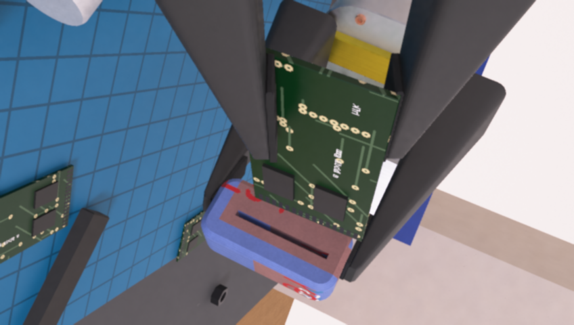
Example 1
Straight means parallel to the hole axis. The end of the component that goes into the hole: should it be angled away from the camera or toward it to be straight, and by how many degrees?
Away from the camera, 5°

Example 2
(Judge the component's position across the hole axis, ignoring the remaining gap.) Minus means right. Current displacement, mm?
-7 mm

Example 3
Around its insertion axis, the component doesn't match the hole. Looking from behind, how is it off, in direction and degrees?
Counter-clockwise by 2°

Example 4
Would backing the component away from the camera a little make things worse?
No

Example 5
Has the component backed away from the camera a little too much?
No

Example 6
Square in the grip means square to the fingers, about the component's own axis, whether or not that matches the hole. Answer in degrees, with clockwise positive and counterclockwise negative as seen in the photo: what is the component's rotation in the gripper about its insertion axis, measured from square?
+25°

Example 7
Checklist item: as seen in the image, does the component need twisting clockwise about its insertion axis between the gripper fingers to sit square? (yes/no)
No

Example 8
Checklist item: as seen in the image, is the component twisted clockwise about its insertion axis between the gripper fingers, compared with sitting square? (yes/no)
Yes
